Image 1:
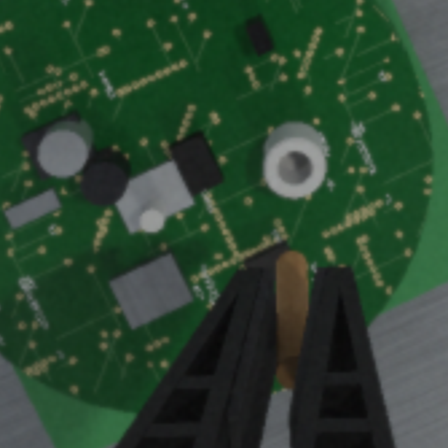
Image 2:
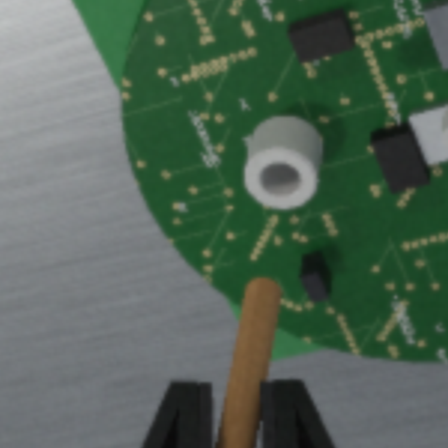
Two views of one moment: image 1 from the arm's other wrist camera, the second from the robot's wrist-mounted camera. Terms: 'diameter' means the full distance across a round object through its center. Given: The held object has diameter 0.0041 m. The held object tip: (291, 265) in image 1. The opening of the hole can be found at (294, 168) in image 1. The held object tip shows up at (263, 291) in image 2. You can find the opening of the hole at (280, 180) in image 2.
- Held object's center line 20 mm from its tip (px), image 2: (241, 414)
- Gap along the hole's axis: 27 mm
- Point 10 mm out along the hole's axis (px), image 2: (271, 227)
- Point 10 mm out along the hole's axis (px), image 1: (295, 192)
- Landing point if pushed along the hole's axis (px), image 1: (289, 192)
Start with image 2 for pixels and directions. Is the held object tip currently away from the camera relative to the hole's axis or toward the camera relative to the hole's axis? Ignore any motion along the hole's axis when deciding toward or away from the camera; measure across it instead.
Toward
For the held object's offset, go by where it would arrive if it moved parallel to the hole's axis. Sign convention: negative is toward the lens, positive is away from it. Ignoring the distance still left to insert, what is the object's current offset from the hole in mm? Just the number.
-4
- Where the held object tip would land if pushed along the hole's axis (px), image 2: (288, 157)
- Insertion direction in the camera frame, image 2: [0.12, -0.64, 0.76]
